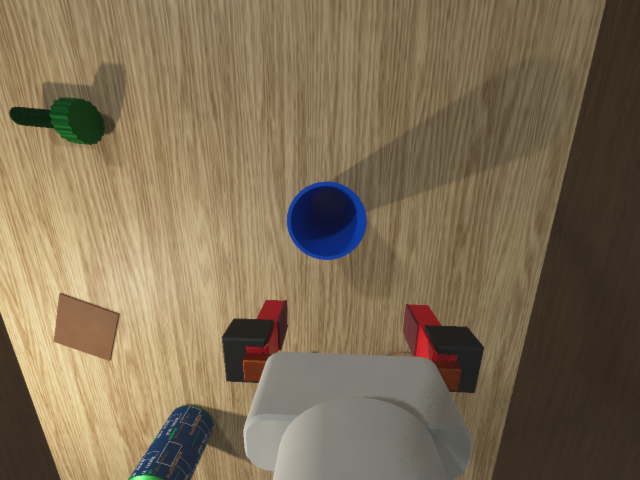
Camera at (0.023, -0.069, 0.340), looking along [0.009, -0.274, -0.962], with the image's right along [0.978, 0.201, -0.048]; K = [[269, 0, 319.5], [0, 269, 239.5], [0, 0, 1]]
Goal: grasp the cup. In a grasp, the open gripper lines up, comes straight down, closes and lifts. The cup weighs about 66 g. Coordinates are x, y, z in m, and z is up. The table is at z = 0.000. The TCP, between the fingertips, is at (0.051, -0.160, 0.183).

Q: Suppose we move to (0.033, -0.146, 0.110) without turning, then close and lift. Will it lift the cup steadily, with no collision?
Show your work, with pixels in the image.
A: Open fingertips: (284, 252) and (368, 254)
Their height above the table: 0.110 m
Way in: clear.
Between the pads: nothing. They close 0.004 m short of it.
Answer: No
